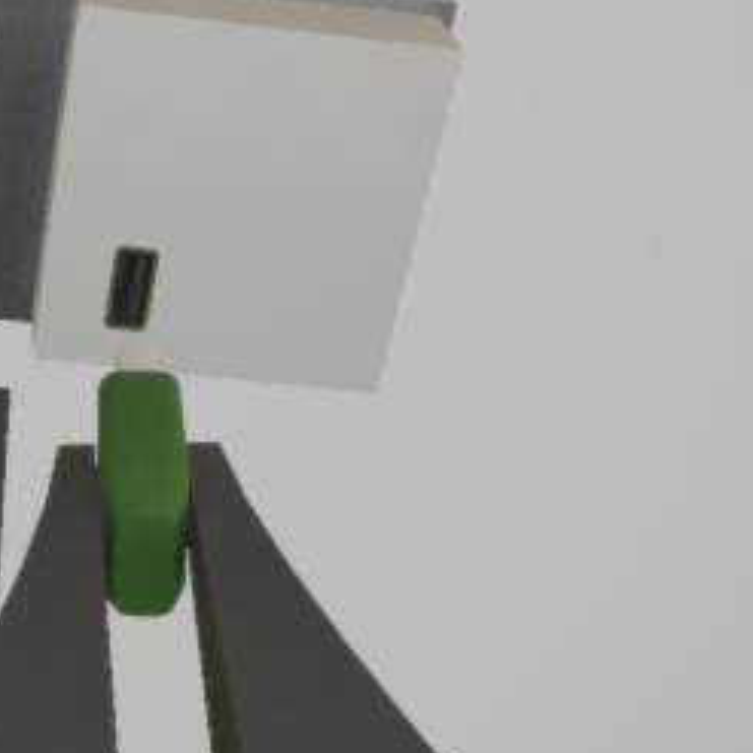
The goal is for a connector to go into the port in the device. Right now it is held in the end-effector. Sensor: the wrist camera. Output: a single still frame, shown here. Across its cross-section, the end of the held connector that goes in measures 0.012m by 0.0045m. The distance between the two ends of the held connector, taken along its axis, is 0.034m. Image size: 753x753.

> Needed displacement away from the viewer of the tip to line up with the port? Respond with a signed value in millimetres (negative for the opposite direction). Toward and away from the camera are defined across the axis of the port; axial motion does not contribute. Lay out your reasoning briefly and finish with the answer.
Tip at (135, 382), port at (131, 289)
Gap along the axis ≈ 38.5 mm
Pushed straight in, it lands at (120, 235)
Its miss has a component of 54.7 px toward the viewer
Scale that way ≈ 6.08 px/mm
Offset = 54.7 / 6.08 = 9.0 mm
So: +9.0
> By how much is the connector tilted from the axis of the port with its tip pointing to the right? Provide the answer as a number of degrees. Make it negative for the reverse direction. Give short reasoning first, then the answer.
Tip at (135, 382)
30 mm back along its center line: (143, 541)
If it were straight, that would be at (150, 546)
The difference has a component of 6.4 px to the left
At about 9.93 px/mm, that's 6.4 / 9.93 = 0.6 mm
Its back end leans asin(0.6 / 30) = 1° that way, so its tip points to the right
So: +1
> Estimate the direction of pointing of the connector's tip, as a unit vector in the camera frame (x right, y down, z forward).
[0.02, -0.40, 0.92]
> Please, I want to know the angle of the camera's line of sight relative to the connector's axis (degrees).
32 degrees
